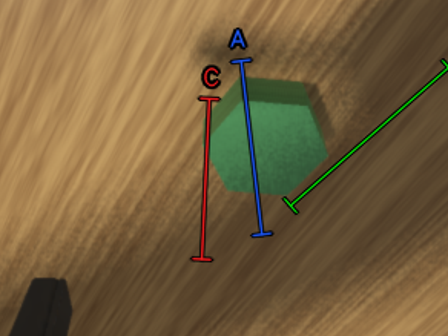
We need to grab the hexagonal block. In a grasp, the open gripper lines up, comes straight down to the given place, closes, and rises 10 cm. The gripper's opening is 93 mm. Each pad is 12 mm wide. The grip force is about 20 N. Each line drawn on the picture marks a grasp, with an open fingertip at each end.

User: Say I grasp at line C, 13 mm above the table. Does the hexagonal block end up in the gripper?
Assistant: No
